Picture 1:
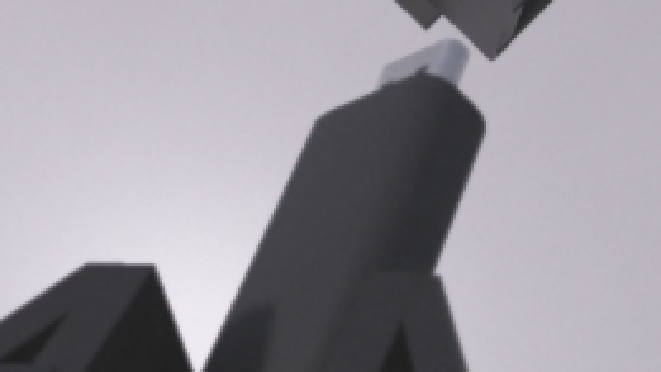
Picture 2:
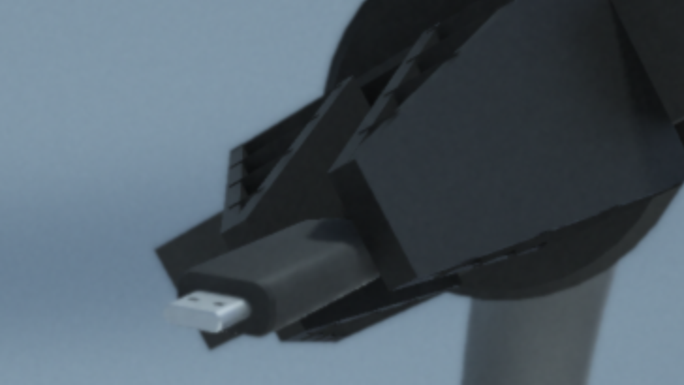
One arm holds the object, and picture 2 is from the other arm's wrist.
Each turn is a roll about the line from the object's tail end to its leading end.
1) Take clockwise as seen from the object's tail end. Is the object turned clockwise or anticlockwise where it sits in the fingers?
anticlockwise

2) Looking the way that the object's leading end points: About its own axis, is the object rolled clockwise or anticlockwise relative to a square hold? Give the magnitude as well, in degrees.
32 deg anticlockwise

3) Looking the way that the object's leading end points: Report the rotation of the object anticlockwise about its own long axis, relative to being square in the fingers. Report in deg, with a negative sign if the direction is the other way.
32
